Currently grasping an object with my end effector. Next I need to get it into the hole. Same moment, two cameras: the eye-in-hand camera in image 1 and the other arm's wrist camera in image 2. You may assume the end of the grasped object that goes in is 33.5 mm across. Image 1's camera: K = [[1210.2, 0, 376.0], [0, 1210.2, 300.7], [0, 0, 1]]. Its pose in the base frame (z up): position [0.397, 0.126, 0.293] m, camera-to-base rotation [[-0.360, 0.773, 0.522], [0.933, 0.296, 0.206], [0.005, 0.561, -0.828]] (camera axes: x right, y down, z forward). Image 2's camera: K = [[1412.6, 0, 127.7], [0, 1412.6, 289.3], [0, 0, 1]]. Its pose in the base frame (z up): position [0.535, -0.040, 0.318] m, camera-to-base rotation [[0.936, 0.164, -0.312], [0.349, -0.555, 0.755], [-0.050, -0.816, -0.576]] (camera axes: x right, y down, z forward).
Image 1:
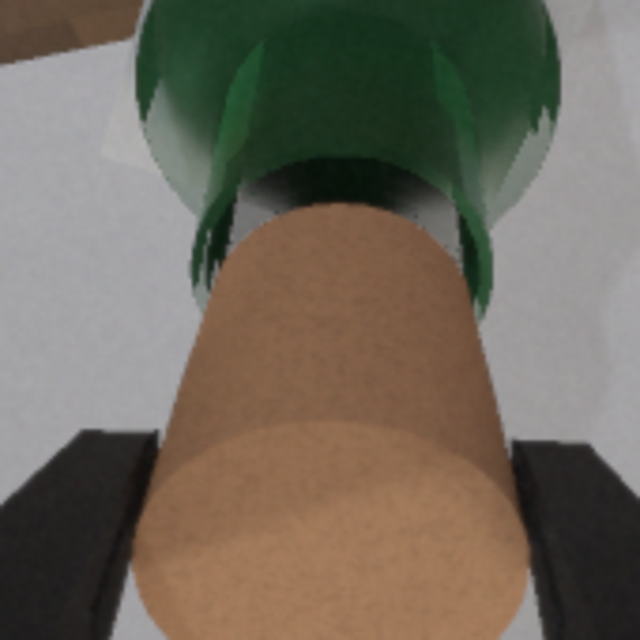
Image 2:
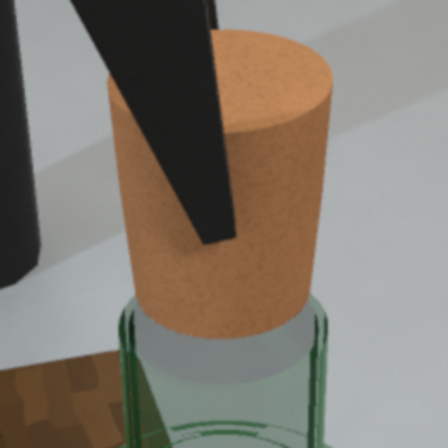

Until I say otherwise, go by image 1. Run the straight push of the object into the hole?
Yes. It's lined up and straight, so push it straight in.
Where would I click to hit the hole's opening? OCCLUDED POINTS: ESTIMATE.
(342, 278)
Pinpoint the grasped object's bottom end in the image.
(341, 317)
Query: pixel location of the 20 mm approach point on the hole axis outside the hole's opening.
(339, 378)
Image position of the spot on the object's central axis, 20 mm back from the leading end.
(337, 428)
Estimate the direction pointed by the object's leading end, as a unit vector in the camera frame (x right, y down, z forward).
[0.00, -0.56, 0.83]
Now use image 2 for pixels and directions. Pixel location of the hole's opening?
(222, 324)
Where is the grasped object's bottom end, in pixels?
(222, 285)
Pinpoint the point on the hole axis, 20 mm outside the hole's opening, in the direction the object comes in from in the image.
(221, 229)
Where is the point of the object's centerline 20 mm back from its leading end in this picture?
(220, 187)
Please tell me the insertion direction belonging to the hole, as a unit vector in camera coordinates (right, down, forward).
[0.05, 0.82, 0.58]
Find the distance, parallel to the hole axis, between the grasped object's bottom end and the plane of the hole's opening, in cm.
0.8 cm
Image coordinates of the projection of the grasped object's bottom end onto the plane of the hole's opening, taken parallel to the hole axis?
(222, 324)
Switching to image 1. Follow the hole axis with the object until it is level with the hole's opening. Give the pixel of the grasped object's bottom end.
(342, 278)
